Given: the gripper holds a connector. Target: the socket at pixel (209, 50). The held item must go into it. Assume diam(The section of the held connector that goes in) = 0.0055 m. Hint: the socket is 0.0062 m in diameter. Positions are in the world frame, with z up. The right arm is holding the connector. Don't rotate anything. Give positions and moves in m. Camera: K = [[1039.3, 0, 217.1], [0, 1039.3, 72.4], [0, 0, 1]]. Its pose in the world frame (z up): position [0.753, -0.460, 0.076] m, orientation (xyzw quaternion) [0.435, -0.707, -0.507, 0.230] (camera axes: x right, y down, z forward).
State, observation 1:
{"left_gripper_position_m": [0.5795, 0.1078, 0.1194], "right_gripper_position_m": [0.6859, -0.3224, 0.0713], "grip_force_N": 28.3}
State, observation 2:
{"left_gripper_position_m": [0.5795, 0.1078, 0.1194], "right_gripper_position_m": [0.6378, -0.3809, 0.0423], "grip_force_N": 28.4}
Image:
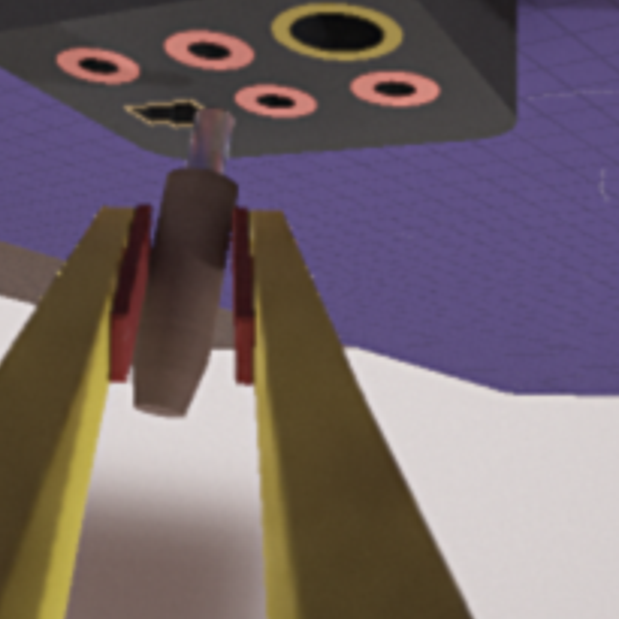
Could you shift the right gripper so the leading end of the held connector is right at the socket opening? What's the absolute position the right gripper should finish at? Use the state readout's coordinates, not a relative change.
[0.6479, -0.3853, 0.0376]

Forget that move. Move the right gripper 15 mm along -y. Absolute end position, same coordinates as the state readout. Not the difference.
[0.6378, -0.3959, 0.0423]

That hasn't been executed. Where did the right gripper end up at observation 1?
[0.6859, -0.3224, 0.0713]
